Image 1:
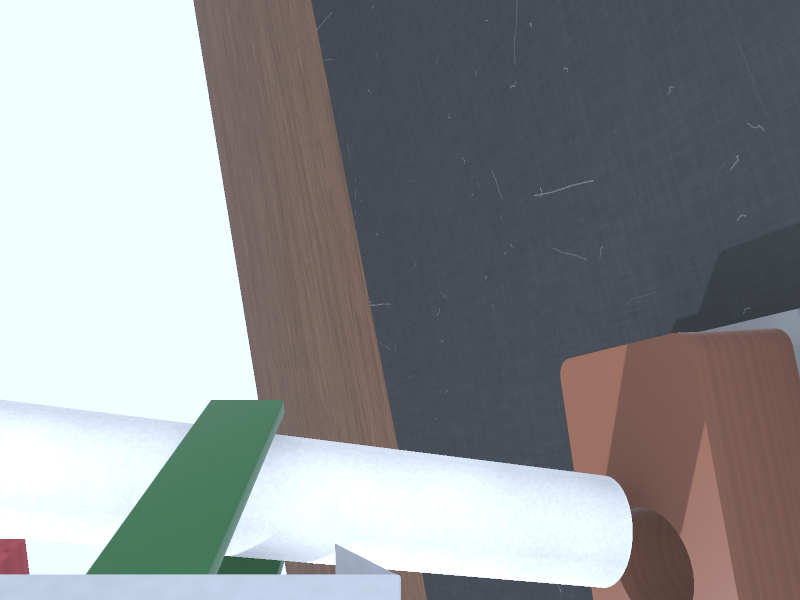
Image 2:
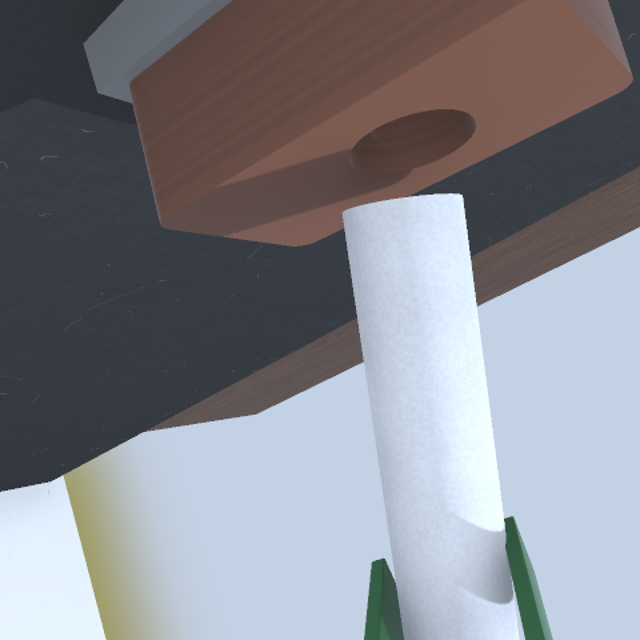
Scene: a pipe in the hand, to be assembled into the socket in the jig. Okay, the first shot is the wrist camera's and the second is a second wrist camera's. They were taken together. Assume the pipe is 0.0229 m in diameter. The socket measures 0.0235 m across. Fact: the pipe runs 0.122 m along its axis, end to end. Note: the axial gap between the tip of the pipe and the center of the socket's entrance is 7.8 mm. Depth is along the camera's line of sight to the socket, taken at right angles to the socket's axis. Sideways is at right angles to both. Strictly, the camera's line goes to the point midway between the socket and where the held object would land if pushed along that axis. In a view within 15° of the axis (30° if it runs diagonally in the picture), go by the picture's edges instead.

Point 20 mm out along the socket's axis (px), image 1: (573, 581)
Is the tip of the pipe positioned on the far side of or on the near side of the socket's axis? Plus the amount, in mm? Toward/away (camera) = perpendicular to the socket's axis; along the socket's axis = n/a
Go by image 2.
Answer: Far side, 7.5 mm
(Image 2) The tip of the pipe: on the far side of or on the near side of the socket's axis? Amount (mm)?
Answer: Far side, 7.5 mm
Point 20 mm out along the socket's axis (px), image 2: (442, 248)
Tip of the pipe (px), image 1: (602, 530)
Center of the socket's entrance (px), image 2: (413, 143)
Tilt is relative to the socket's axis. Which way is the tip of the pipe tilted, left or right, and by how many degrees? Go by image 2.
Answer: Right, 8 degrees
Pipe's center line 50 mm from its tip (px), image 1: (376, 506)
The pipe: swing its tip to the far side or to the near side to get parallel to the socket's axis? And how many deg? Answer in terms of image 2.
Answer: Far side, 12°
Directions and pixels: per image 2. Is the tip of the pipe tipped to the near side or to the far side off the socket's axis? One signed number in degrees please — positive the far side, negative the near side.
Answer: -12
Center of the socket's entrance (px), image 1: (651, 564)
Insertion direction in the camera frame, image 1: [0.91, -0.02, 0.40]
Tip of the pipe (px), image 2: (402, 204)
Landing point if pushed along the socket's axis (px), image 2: (391, 166)
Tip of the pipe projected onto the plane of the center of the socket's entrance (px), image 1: (630, 525)
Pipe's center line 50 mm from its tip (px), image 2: (437, 462)
